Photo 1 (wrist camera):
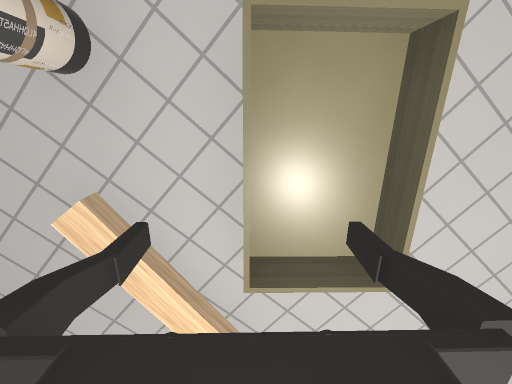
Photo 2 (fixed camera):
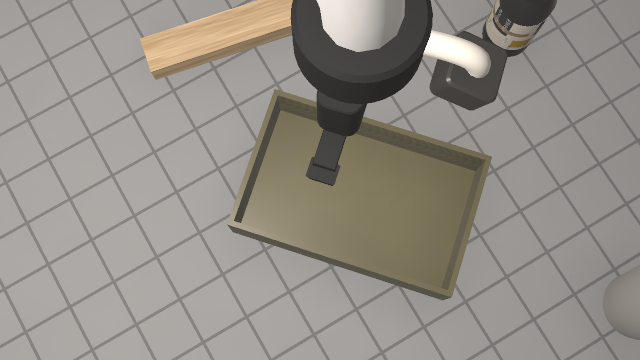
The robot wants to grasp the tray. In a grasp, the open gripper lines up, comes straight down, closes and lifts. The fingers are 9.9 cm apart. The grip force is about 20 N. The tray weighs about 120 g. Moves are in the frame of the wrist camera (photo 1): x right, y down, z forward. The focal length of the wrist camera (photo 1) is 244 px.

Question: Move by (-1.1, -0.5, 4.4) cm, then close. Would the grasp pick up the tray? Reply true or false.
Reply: true

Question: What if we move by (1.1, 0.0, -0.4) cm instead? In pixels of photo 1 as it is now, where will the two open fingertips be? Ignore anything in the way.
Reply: (168, 235) and (372, 234)

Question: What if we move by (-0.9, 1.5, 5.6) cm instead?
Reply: (171, 241) and (306, 240)

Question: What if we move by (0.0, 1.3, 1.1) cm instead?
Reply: (158, 254) and (339, 252)

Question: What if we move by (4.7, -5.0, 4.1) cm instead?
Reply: (246, 147) and (393, 148)
